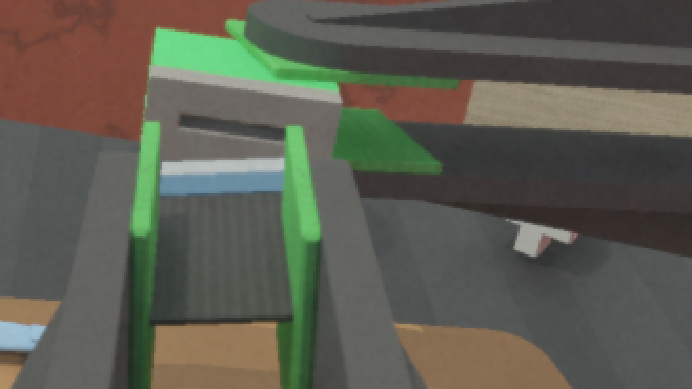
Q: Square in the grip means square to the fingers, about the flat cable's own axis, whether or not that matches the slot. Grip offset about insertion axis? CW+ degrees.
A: -4°
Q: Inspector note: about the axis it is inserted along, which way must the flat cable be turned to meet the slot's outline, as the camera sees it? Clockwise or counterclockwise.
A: clockwise
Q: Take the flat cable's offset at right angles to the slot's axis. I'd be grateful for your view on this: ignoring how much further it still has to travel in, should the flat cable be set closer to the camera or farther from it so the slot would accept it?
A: farther
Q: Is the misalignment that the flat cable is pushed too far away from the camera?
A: No
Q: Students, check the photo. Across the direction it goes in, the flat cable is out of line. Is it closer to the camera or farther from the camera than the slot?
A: Closer
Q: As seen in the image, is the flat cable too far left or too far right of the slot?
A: Too far left
